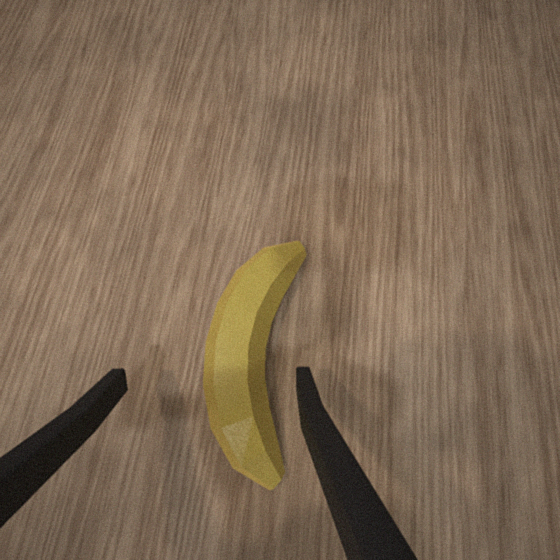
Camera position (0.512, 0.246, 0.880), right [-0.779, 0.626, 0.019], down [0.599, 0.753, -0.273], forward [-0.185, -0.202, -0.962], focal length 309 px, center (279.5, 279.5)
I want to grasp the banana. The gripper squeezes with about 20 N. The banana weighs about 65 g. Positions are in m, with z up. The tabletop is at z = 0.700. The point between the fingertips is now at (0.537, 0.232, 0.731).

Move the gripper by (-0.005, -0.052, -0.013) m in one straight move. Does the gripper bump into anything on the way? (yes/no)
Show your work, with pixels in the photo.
Path of the gripper's tip: (211, 379) to (168, 292)
Height above the table: 0.031 m to 0.018 m
After 0.033 m, a finger hits the banana at (260, 331).
Answer: yes
